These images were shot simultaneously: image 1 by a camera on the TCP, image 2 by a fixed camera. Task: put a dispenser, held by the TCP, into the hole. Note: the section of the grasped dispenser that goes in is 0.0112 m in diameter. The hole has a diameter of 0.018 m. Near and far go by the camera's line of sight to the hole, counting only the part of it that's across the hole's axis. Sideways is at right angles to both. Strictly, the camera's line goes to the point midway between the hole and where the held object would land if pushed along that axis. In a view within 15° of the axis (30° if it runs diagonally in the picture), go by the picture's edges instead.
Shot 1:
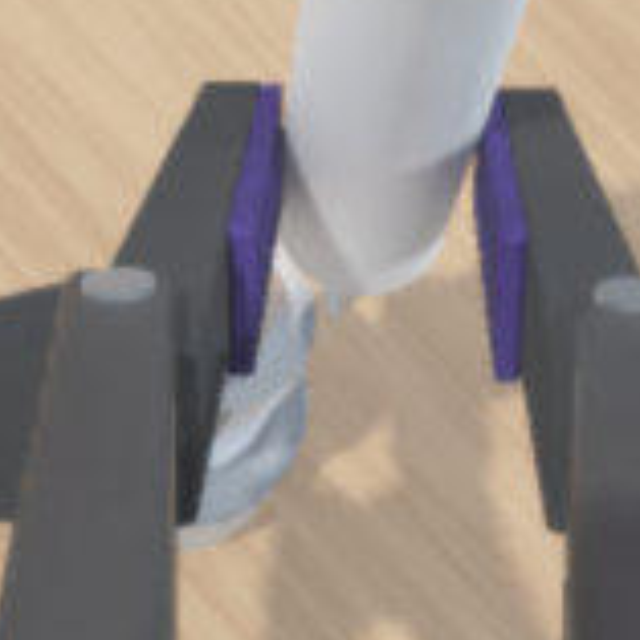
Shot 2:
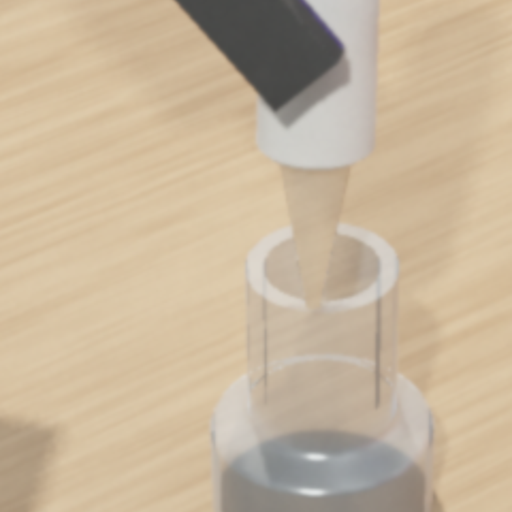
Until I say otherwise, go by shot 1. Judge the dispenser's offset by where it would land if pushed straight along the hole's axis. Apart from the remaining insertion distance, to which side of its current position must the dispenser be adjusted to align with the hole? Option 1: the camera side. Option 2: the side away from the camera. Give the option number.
1
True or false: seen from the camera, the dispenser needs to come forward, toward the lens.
True
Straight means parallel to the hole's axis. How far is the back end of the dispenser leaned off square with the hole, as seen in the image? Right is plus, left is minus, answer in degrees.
-8°
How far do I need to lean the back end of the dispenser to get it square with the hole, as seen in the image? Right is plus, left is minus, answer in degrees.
8°
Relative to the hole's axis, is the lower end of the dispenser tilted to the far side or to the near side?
far side
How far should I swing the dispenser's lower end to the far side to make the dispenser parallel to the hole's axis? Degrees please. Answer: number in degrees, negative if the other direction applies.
-4
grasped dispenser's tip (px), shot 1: (338, 308)
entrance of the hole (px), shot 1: (213, 310)
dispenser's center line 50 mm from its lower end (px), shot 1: (384, 112)
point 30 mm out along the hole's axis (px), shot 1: (265, 207)
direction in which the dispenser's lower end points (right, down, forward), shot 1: [-0.10, 0.38, 0.92]
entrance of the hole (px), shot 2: (322, 266)
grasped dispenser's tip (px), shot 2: (312, 305)
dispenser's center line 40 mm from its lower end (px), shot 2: (317, 57)
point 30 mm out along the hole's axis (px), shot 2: (322, 100)
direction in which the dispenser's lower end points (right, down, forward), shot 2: [-0.04, 0.90, 0.44]
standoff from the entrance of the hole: 0.3 cm
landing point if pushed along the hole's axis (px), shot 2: (312, 320)
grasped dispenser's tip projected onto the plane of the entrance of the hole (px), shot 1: (333, 316)
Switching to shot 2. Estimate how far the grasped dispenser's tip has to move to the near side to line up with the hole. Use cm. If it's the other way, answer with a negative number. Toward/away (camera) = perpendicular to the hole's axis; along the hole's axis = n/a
-1.4
